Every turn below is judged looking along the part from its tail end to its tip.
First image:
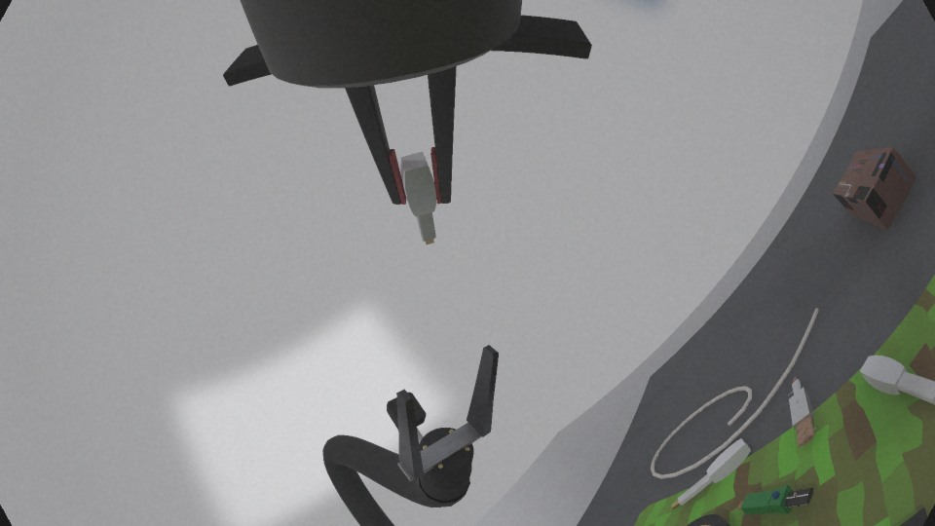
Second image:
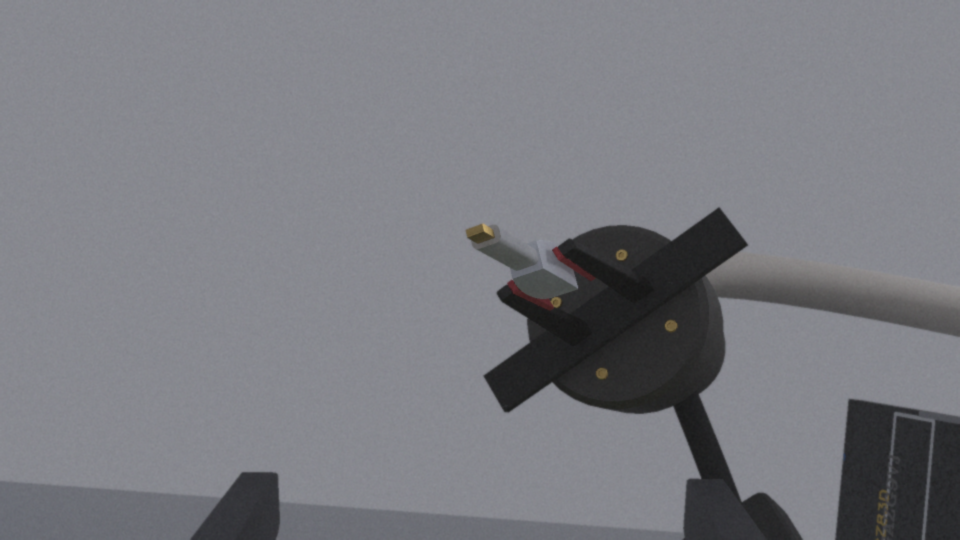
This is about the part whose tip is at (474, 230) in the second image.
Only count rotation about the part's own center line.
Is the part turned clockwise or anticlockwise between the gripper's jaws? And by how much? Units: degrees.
Anticlockwise, 18°

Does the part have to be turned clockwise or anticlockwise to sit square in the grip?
Clockwise
